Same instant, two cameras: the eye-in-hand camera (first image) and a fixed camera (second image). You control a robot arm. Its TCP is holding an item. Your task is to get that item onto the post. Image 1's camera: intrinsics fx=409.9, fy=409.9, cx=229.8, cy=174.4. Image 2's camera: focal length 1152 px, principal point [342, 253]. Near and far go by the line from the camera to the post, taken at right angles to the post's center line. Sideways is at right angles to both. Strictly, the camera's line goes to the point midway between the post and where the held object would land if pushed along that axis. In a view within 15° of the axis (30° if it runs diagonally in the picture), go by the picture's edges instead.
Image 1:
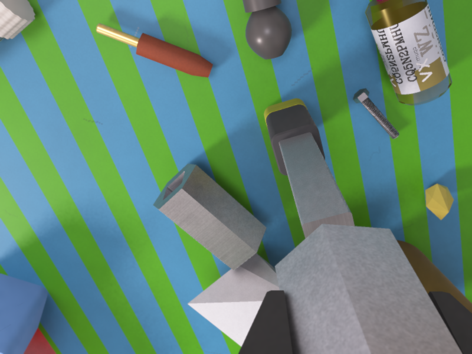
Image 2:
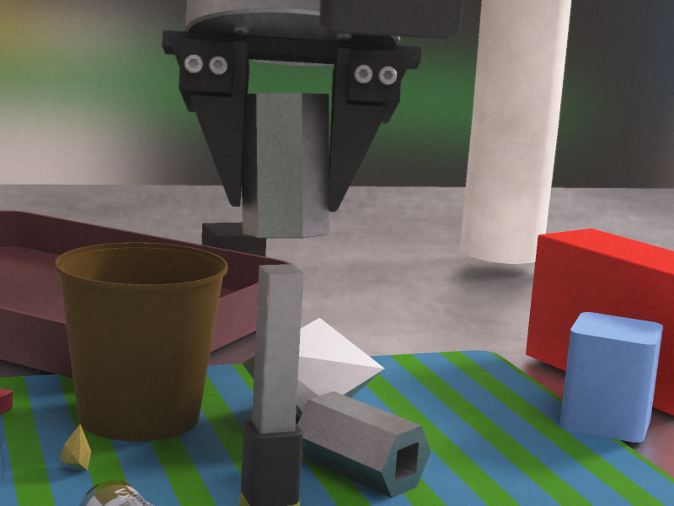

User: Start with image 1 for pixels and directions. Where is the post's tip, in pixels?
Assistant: [331, 237]
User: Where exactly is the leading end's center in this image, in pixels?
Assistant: [338, 269]
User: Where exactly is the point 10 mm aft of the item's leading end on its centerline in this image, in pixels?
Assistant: [351, 304]
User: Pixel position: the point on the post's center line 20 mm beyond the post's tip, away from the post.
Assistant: [351, 292]
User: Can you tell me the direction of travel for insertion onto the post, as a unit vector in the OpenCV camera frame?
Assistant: [0.00, -0.44, 0.90]
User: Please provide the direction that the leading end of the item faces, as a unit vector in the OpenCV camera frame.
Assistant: [-0.05, -0.54, 0.84]
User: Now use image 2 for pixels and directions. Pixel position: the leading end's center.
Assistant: [285, 234]
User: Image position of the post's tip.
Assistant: [281, 269]
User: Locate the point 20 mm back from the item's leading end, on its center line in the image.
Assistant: [285, 175]
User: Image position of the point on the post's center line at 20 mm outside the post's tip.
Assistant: [284, 212]
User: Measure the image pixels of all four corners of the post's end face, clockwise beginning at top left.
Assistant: [258, 265], [293, 264], [304, 273], [268, 274]
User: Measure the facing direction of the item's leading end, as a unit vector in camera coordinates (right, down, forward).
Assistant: [0.00, 0.99, 0.12]
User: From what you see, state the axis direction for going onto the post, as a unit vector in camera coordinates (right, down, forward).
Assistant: [-0.06, 0.97, 0.24]
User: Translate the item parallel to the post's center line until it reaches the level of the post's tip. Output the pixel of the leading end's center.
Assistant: [284, 269]
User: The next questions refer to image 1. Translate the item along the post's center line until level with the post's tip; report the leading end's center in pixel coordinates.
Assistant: [327, 237]
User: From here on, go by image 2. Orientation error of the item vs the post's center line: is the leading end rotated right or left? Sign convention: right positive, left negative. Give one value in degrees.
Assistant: +3
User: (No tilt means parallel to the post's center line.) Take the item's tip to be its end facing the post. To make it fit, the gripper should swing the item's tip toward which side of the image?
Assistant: Left
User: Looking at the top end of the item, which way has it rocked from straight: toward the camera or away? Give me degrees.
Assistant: Away from the camera, 7°
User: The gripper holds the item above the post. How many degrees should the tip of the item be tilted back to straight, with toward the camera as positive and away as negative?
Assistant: -7°
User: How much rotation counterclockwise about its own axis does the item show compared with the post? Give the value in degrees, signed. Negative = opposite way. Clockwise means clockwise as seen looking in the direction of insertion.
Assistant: +4
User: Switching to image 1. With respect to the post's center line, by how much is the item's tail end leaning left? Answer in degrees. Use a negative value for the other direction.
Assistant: 0
